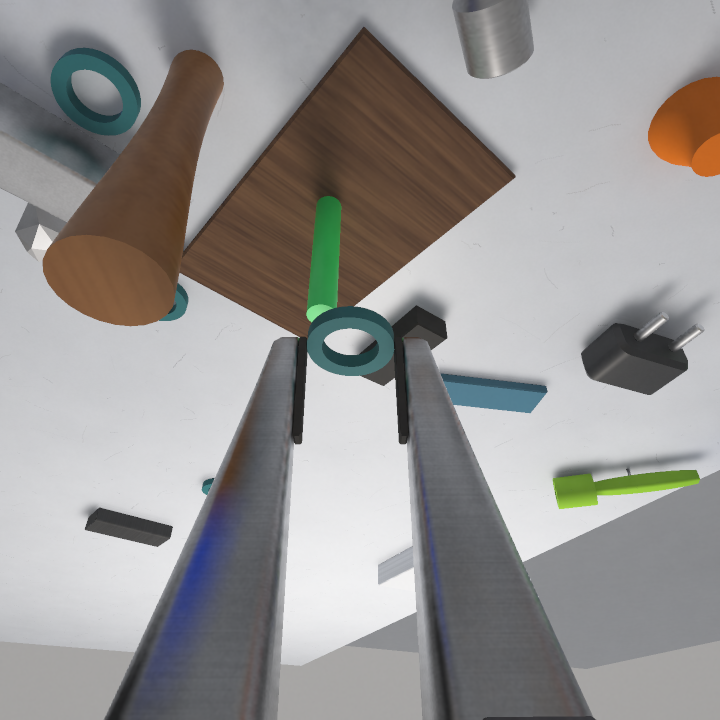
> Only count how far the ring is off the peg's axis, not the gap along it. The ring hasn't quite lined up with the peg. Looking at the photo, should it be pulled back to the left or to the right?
It should be pulled back to the left.

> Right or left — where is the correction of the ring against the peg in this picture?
Left

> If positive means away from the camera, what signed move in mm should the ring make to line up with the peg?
+2.4 mm

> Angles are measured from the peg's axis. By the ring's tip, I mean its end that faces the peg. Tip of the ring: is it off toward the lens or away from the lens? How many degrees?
Away from the lens, 2°

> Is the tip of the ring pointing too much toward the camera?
No

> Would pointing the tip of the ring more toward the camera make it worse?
No
